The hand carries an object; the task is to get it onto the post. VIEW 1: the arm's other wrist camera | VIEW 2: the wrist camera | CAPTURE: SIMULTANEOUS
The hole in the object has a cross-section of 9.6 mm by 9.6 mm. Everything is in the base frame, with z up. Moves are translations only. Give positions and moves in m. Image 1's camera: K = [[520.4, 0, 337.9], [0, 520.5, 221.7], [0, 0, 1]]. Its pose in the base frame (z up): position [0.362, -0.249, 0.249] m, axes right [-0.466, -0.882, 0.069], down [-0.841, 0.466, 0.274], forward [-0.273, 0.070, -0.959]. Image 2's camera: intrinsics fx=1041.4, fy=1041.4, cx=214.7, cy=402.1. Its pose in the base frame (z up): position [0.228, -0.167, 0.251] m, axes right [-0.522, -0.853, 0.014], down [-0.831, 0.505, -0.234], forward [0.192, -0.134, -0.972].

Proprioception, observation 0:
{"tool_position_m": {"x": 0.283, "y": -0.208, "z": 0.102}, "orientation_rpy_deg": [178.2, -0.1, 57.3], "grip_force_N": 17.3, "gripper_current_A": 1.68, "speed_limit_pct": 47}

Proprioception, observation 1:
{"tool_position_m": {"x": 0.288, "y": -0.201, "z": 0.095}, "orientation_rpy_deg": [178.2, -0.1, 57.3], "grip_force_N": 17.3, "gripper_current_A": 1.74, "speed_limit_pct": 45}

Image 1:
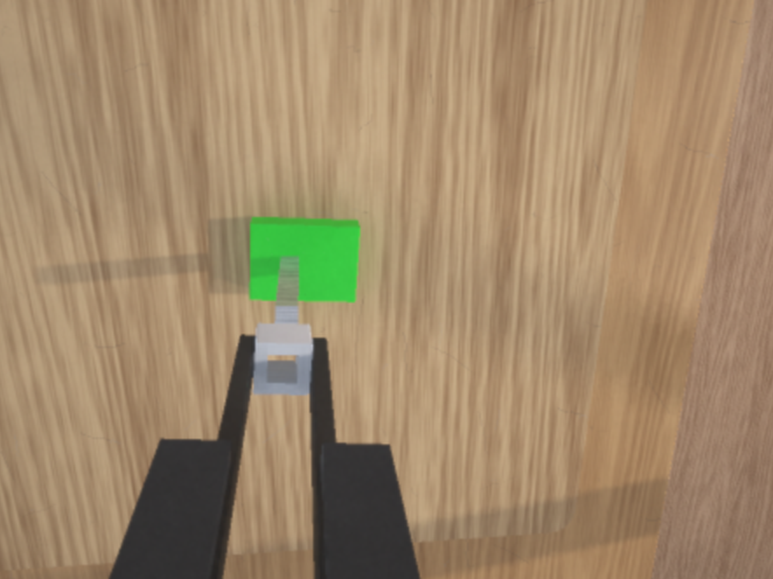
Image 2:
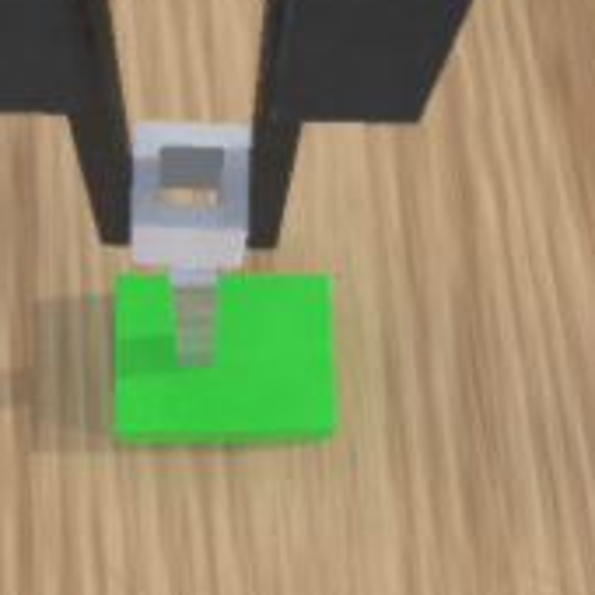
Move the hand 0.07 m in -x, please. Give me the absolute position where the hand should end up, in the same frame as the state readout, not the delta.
{"x": 0.218, "y": -0.201, "z": 0.095}
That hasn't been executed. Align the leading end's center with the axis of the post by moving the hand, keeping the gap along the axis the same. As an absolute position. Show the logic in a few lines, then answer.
Now at {"x": 0.288, "y": -0.201, "z": 0.095}
Move by {"x": 0.000, "y": -0.001, "z": 0.000}
x: 0.288 + 0.000 = 0.288
y: -0.201 - 0.001 = -0.202
z: 0.095 + 0.000 = 0.095
Answer: {"x": 0.288, "y": -0.202, "z": 0.095}
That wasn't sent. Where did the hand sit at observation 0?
{"x": 0.283, "y": -0.208, "z": 0.102}
